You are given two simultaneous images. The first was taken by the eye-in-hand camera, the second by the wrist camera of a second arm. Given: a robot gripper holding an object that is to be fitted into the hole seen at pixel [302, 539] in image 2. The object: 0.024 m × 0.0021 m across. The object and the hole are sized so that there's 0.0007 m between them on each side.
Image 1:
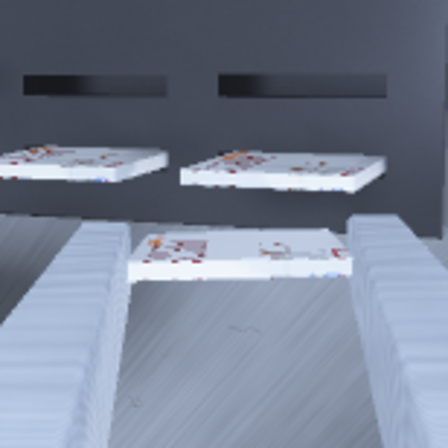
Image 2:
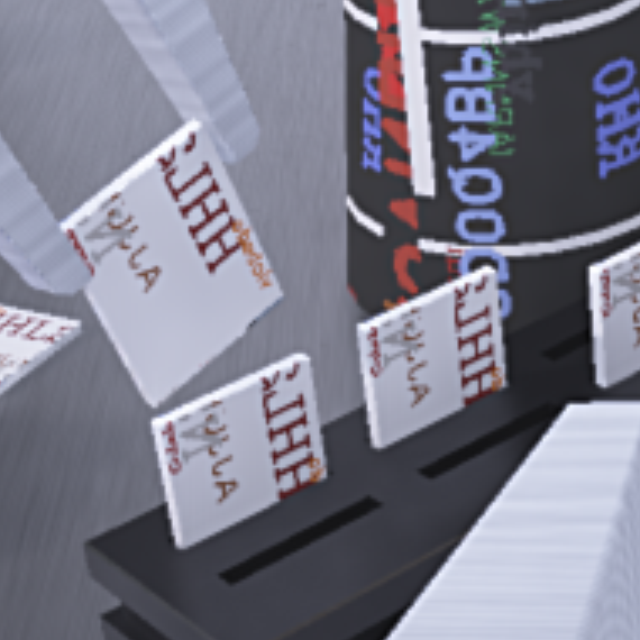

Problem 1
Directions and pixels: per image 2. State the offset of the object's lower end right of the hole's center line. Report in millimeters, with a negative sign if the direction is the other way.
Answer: -7.1

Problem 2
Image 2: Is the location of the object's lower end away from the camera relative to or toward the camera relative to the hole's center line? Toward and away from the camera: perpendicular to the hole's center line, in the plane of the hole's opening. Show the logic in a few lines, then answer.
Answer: Image 2: leading end at (216, 350), hole at (302, 539)
Image 1: leading end at (237, 238), hole at (300, 86)
Let g be the gap along the axis, d the offset away from image 2's camera, and s the offset to the right in image 2
s ≈ -7.1 mm
In image 2 it looks 27.5 mm out along the axis: 0.82 g + 0.57 d + 0.01 s = 27.5
In image 1 it looks 18.9 mm across the axis (down is positive): 0.77 d - 0.64 s = 18.9
Solving: g = 20.7 mm, d = 18.6 mm
Final answer: away

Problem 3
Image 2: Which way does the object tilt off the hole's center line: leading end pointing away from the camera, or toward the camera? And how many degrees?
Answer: away, 13°

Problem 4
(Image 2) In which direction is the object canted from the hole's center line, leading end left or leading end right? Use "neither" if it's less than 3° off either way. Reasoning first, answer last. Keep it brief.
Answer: Leading end at (216, 350)
30 mm back along its center line: (134, 187)
If it were straight, that would be at (181, 149)
The difference has a component of 52.1 px left
At about 7.98 px/mm, that's 52.1 / 7.98 = 6.5 mm
Its tail end leans asin(6.5 / 30) = 13° that way, so its leading end points right
Final answer: right

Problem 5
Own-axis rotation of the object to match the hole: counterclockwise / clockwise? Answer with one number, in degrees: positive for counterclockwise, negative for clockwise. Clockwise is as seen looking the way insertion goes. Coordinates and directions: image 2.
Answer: -2

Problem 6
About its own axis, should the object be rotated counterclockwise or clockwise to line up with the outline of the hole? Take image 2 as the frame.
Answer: clockwise
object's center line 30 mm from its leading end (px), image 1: (238, 267)
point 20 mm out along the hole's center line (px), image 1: (263, 92)
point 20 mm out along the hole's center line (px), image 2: (282, 414)
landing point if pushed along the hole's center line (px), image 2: (239, 475)
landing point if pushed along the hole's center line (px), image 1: (277, 215)
